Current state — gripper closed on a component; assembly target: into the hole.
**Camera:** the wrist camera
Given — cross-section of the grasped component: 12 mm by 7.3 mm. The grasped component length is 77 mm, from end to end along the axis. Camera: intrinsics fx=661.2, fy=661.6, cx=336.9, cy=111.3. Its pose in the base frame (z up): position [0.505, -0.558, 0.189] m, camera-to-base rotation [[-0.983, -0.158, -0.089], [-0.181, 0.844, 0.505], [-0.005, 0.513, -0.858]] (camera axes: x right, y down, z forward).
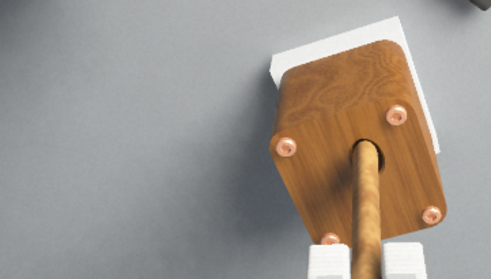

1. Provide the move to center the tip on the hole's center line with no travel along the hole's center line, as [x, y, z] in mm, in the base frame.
[-0.8, 1.5, 0.0]
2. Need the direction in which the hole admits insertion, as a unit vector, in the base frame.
[0.00, 0.00, -1.00]
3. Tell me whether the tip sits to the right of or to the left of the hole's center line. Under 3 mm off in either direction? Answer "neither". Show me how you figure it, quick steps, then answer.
Tip at (365, 156), hole at (367, 158)
Gap along the axis ≈ 1.2 mm
Pushed straight in, it lands at (365, 154)
Its miss has a component of 1.5 px left
Scale that way ≈ 3.34 px/mm
Offset = 1.5 / 3.34 = 0.4 mm
Answer: neither
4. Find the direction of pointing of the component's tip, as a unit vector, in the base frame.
[-0.02, -0.01, -1.00]
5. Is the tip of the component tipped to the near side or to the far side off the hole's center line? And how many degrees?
0 deg
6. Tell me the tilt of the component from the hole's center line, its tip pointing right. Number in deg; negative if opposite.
1
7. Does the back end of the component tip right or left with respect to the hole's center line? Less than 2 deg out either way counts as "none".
none
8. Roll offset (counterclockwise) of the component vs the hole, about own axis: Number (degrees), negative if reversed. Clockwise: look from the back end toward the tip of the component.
-17
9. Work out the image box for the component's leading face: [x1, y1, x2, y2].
[354, 141, 376, 171]
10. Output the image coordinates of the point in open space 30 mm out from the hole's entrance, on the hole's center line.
(370, 225)
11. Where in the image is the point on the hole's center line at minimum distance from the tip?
(367, 161)
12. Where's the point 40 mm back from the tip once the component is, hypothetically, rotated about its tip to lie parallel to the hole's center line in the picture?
(370, 250)
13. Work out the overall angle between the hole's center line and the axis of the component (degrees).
2 deg
